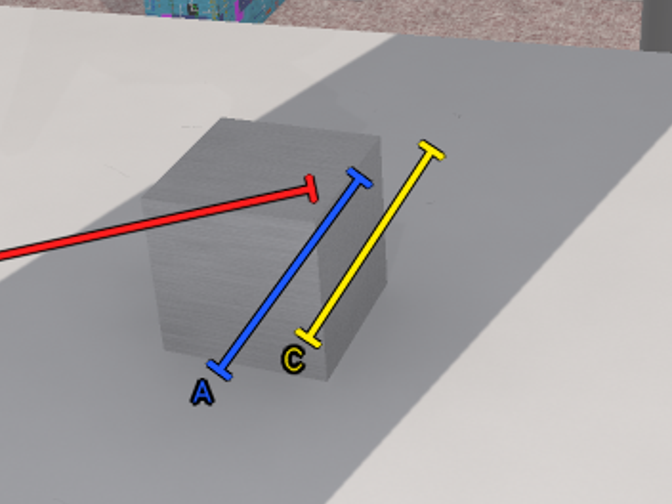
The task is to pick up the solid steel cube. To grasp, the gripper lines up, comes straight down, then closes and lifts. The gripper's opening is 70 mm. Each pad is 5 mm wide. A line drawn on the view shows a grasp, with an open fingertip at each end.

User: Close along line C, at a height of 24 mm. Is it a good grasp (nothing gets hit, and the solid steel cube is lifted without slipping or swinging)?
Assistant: No
